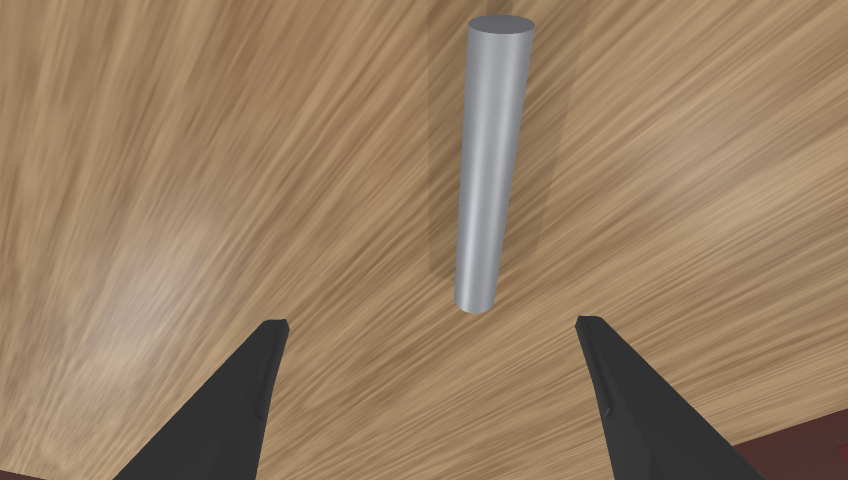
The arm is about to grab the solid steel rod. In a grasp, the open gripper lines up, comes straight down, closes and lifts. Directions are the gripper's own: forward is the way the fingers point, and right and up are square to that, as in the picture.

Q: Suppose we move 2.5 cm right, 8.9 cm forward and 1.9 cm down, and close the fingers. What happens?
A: It's held firmly, and lifts cleanly.

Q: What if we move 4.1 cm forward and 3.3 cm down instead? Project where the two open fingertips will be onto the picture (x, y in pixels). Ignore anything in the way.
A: (331, 292) and (531, 290)

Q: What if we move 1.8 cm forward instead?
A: (301, 277) and (561, 274)

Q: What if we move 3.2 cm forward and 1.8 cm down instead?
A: (319, 283) and (542, 280)

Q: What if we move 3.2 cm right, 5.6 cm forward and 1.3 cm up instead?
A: (406, 174) and (634, 171)
